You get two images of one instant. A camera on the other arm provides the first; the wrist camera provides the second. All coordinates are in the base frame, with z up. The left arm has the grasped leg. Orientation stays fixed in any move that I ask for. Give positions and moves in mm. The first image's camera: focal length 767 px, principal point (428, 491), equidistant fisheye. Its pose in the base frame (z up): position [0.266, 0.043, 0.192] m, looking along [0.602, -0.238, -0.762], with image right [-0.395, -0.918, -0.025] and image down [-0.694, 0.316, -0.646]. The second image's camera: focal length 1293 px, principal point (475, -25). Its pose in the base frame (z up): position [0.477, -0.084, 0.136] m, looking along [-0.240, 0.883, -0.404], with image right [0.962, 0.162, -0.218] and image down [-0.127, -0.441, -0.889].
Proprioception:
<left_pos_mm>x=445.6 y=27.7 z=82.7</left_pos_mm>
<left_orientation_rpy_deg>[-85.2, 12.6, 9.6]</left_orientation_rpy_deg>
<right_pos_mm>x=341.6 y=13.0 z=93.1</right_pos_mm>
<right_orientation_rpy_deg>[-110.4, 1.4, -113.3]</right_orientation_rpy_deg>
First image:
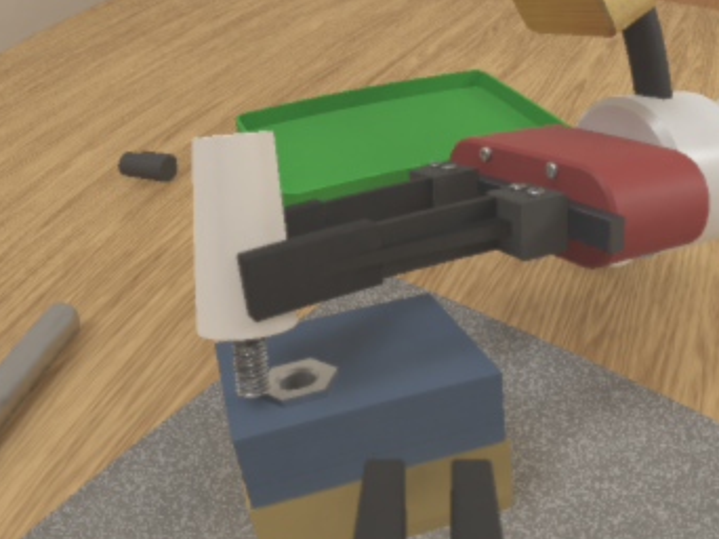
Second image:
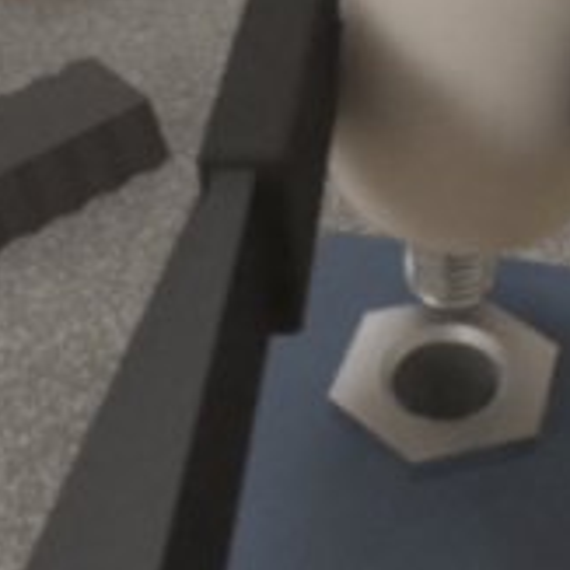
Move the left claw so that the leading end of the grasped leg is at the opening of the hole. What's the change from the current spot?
x=1.9 y=-13.4 z=-1.7
